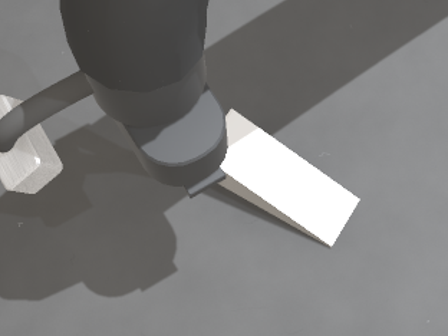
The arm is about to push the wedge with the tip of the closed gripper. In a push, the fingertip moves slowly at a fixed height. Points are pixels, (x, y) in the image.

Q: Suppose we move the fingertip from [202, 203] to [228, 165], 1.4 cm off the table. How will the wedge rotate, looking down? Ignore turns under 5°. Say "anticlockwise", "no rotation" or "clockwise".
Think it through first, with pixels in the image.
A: In the image, it goes mostly up.
The center of mass is at [262, 171].
The push's line passes left of the center of mass.
Pushing up, left of the center of mass, turns it clockwise.
Answer: clockwise
